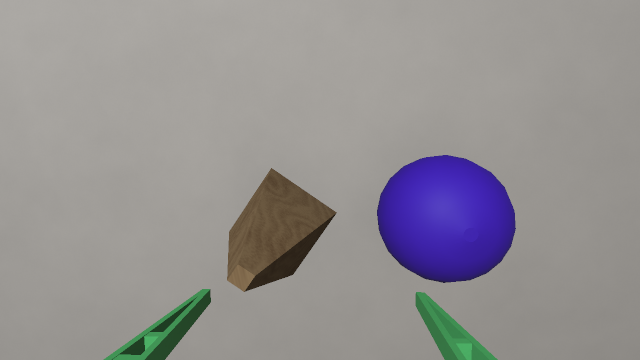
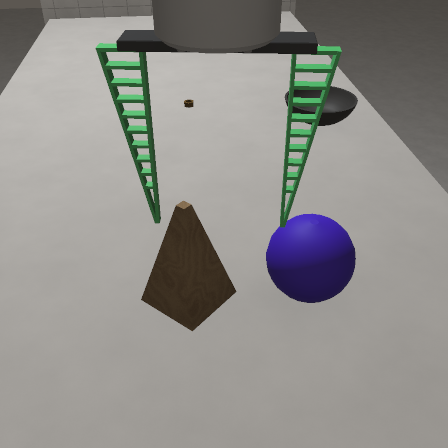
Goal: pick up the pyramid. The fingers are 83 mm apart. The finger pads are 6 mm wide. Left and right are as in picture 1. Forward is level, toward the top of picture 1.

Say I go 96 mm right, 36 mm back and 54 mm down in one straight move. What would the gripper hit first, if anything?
Nothing
